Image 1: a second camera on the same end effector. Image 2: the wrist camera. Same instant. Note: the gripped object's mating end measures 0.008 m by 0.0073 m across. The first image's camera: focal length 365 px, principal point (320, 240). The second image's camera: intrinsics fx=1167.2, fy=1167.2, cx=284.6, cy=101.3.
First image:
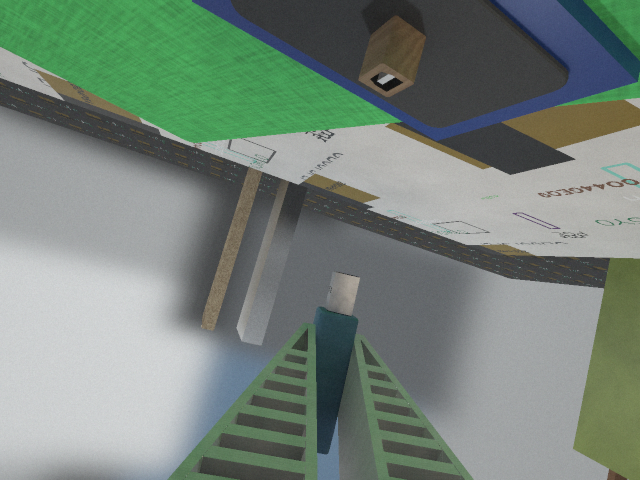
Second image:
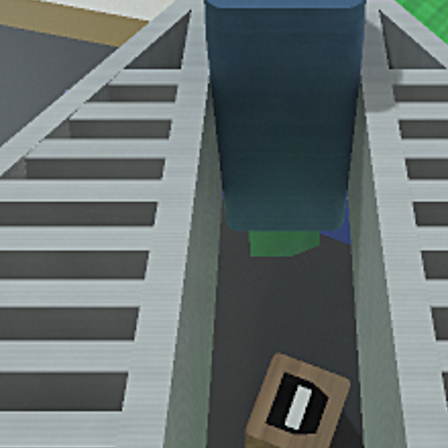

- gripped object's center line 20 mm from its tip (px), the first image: (331, 338)
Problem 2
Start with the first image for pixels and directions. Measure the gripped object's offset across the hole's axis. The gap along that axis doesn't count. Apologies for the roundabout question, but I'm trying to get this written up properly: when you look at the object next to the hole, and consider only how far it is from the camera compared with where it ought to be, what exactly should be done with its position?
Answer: Move it closer to the camera
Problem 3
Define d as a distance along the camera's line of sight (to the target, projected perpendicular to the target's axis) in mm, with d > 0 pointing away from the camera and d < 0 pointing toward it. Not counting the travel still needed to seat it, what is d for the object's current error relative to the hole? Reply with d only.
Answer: 6.2
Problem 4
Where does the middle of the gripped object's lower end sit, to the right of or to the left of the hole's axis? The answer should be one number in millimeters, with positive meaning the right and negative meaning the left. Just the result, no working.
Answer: 4.0
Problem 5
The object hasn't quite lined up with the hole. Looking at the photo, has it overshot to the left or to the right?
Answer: It has overshot to the right.
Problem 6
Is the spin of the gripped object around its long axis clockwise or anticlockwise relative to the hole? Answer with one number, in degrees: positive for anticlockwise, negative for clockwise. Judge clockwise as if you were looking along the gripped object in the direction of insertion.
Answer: 20
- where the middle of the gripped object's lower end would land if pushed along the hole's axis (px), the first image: (394, 94)
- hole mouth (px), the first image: (385, 81)
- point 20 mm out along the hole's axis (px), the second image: (307, 371)
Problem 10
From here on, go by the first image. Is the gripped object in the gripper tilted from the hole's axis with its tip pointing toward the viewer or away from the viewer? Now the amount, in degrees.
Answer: 2° toward
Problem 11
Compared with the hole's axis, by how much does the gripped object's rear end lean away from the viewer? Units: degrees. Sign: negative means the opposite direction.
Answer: 2
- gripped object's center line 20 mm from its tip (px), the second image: (285, 136)
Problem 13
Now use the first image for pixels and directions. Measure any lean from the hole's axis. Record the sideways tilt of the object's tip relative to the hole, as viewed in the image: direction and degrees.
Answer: Left, 3°
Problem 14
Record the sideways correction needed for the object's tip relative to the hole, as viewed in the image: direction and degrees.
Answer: Right, 3°
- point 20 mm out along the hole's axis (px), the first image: (368, 141)
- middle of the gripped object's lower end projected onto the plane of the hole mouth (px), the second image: (265, 370)
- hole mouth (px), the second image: (298, 406)
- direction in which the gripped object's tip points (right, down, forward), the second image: [0.00, 0.49, 0.87]
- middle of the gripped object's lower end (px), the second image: (285, 222)
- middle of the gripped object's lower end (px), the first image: (345, 273)
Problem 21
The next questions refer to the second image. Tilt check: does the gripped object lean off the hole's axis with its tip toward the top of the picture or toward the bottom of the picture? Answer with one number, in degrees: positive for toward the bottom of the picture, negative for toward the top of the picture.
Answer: 1
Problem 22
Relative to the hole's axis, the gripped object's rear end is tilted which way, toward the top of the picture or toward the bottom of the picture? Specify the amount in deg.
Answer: 1° up
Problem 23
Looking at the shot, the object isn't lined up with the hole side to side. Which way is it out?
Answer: Left
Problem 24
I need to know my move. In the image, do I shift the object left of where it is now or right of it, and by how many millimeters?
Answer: Right of it, 5.0 mm
